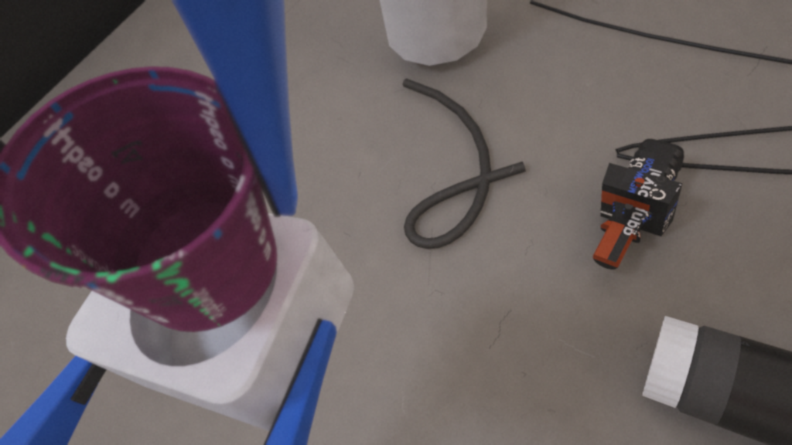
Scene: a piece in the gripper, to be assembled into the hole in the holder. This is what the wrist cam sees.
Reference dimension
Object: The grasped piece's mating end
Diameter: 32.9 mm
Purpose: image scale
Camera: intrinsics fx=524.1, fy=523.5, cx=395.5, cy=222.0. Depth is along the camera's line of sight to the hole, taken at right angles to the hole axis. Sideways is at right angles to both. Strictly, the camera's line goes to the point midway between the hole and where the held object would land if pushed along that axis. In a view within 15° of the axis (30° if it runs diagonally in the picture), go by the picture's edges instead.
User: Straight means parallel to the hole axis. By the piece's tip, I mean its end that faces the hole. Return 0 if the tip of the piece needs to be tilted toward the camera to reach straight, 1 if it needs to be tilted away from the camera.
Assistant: 0

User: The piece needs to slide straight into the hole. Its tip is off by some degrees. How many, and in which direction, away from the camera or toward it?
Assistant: 15 degrees, away from the camera.

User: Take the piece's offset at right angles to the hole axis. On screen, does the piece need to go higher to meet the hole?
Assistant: No

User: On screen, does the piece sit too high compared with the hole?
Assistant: Yes

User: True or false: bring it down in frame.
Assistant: True
